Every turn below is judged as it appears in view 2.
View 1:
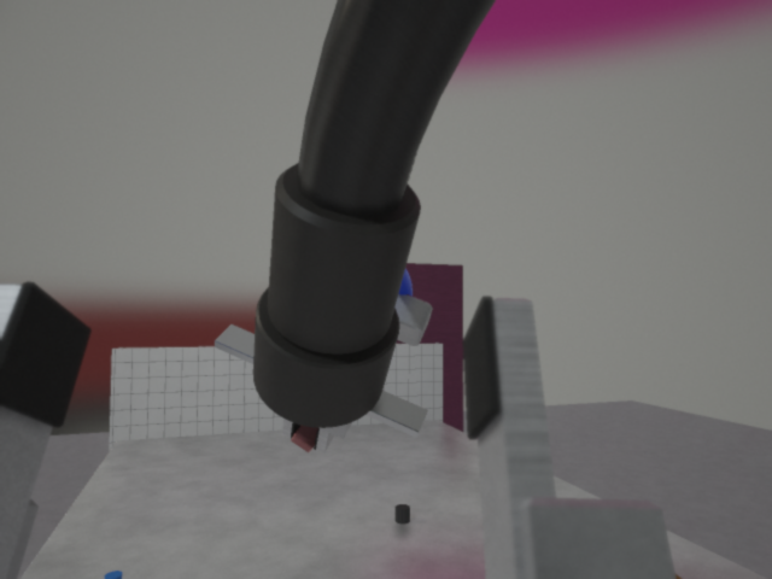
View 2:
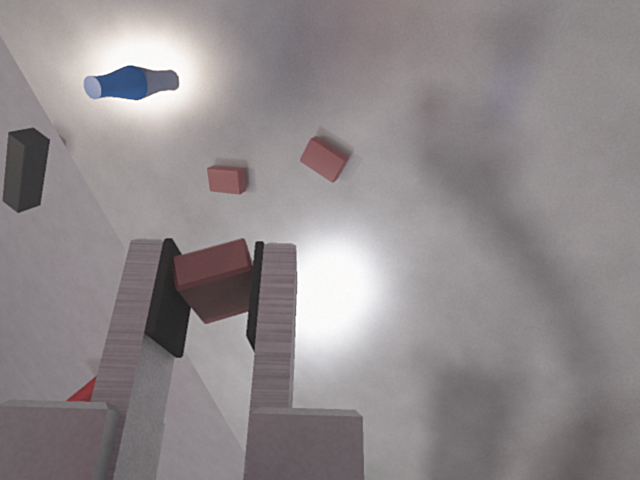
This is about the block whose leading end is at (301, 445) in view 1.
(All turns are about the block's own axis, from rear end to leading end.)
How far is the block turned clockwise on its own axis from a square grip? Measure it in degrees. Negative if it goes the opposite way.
-18.6
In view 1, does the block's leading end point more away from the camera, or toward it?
Toward
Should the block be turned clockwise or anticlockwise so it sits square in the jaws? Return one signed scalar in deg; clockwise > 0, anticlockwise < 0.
+18.6
